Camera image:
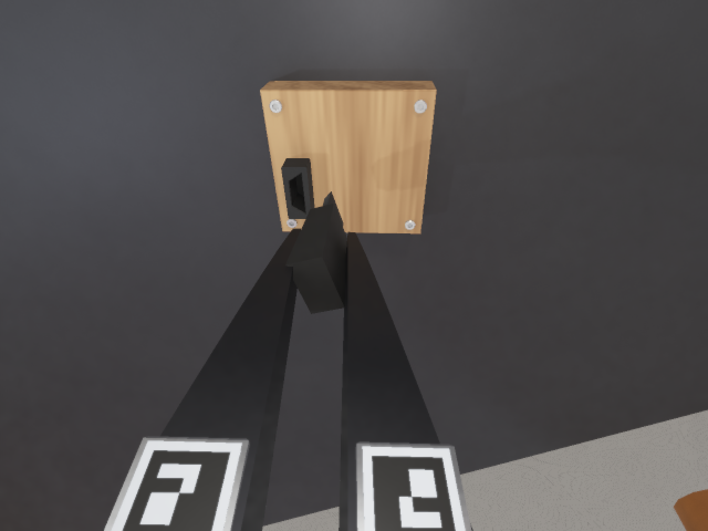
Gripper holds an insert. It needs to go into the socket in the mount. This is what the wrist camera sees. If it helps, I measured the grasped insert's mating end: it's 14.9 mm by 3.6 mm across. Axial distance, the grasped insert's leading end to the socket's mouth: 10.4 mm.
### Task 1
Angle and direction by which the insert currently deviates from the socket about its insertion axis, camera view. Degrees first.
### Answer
16° counterclockwise
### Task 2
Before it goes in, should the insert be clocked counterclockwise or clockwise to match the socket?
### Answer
clockwise
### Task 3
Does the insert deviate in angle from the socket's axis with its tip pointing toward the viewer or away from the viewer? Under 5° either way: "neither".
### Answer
neither
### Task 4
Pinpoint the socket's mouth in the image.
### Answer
(297, 194)
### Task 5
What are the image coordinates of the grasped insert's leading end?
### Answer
(333, 208)
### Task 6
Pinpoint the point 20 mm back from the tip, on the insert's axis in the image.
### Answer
(327, 236)
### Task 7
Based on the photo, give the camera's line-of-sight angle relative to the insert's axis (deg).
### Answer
29°
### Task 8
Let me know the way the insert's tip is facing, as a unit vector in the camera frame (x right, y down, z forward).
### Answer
[0.05, -0.61, 0.79]
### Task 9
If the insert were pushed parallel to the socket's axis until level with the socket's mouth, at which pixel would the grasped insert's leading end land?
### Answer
(335, 196)
